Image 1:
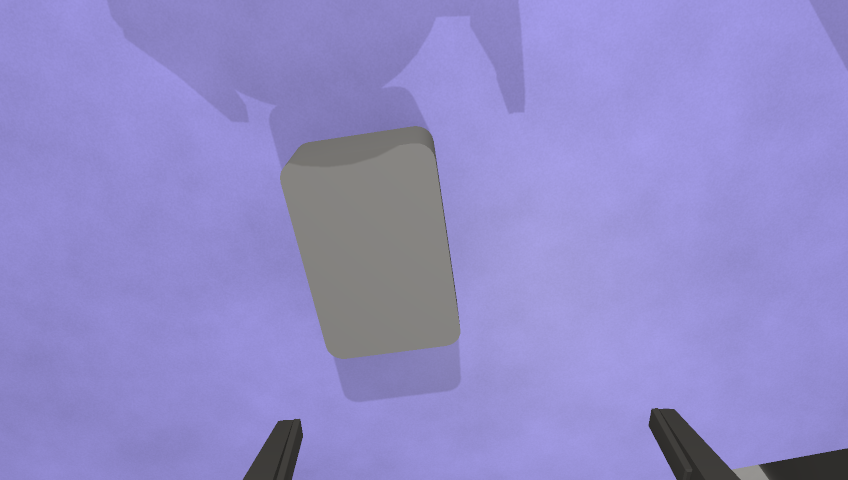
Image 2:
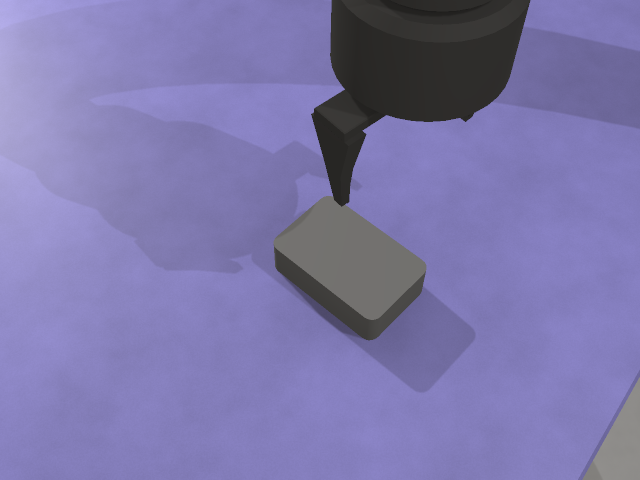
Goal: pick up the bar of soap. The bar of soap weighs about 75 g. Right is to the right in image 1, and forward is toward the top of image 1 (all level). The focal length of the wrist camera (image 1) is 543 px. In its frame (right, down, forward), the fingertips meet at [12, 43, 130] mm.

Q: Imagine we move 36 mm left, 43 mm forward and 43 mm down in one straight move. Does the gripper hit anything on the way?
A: No
